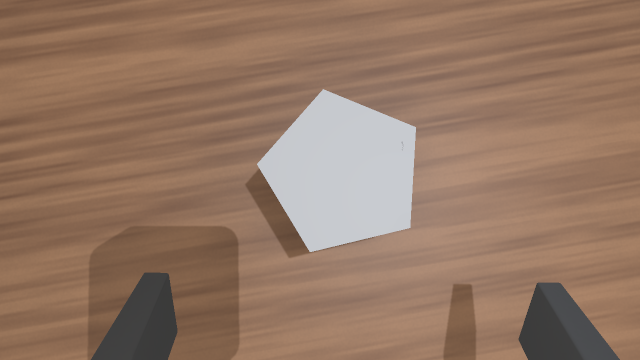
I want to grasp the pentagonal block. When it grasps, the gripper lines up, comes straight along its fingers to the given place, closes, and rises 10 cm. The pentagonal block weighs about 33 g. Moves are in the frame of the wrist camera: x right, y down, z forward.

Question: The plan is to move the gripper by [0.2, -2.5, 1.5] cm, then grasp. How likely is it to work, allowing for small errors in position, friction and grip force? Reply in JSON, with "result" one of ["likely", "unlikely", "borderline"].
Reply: {"result": "borderline"}

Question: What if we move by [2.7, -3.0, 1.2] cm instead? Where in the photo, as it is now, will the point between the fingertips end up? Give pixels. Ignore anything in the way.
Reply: [454, 177]

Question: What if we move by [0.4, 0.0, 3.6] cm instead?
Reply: [357, 276]

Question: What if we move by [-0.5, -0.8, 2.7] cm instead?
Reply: [326, 254]

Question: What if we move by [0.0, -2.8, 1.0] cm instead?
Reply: [348, 186]

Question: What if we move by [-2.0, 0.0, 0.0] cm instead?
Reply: [266, 308]

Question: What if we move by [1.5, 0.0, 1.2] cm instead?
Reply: [406, 295]
